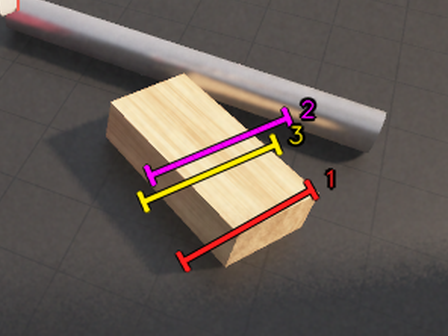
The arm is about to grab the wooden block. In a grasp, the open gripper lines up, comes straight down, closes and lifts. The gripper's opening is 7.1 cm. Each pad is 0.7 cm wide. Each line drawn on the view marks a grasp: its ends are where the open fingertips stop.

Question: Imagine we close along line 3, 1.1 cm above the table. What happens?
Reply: It's held firmly, and lifts cleanly.
